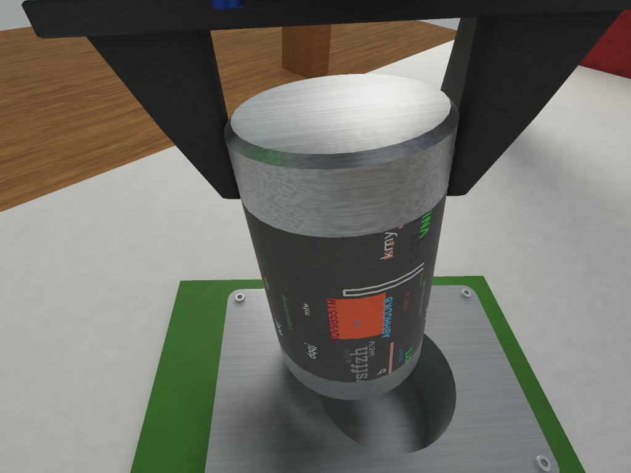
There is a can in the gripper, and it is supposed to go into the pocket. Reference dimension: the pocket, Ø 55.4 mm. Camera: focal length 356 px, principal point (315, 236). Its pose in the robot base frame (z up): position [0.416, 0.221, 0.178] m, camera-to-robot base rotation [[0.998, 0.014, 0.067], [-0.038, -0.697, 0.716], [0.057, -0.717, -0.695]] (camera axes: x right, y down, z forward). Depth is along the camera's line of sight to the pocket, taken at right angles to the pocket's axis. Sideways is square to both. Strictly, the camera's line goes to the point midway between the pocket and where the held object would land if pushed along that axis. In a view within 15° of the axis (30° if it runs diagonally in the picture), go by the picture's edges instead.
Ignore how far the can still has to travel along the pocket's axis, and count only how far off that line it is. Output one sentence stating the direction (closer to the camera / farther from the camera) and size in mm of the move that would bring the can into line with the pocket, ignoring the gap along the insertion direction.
Move it 3.6 mm closer to the camera.
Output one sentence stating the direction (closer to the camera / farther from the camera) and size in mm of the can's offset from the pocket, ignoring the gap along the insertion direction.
The can is 3.6 mm farther from the camera.
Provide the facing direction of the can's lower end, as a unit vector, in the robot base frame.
[0.14, -0.09, -0.99]
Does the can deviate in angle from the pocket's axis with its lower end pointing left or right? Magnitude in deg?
10 deg right
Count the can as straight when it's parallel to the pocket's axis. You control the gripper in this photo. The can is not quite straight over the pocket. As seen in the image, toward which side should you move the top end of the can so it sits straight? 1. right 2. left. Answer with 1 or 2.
1
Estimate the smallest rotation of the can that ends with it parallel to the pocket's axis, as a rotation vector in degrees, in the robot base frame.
[5, 8, 0]
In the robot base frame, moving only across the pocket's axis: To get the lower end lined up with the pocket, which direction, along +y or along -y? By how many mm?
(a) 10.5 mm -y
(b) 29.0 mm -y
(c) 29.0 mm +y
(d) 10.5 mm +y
a
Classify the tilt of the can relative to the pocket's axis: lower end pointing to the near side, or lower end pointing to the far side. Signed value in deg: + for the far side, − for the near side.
-2
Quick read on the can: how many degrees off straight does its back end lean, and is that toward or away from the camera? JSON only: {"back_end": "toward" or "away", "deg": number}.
{"back_end": "away", "deg": 2}
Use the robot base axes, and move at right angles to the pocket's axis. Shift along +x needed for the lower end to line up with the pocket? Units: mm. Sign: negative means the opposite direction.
14.5
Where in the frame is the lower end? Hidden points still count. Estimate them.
(349, 334)
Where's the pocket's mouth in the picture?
(384, 374)
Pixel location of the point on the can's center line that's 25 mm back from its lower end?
(347, 290)
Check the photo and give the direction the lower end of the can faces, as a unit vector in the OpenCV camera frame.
[0.09, 0.77, 0.63]
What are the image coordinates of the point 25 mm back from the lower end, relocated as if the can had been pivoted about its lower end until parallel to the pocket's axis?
(358, 295)
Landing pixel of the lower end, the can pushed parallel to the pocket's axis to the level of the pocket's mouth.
(345, 350)
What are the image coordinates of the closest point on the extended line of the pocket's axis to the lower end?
(391, 359)
